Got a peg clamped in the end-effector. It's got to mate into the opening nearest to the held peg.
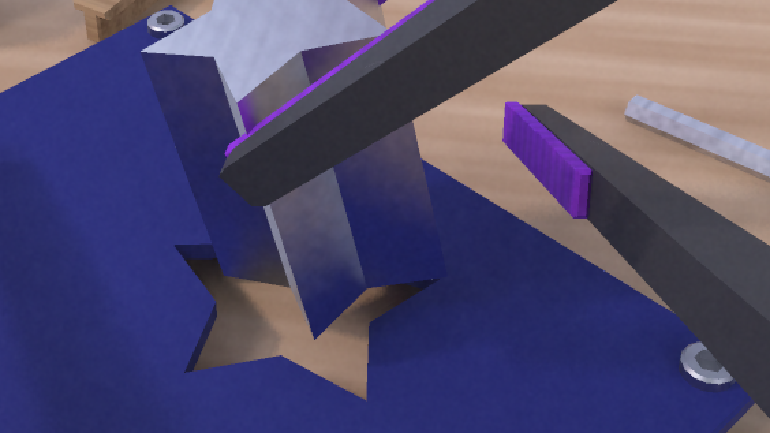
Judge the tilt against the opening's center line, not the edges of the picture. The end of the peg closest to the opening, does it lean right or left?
It leans right.
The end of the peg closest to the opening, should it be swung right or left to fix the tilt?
It should be swung left.
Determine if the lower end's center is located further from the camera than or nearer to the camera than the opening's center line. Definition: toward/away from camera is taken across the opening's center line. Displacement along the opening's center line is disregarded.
Further
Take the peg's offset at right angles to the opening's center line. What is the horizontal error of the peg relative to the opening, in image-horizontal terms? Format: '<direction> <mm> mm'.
right 5 mm
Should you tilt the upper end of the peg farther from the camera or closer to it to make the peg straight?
closer
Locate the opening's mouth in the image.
(295, 293)
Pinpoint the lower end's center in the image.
(338, 249)
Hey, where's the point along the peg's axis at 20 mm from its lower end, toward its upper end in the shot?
(302, 126)
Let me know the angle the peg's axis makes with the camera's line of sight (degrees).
48
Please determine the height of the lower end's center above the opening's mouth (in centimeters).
0.7
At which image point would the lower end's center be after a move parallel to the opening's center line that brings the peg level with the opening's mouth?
(338, 285)
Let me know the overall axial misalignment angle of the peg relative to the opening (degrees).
13
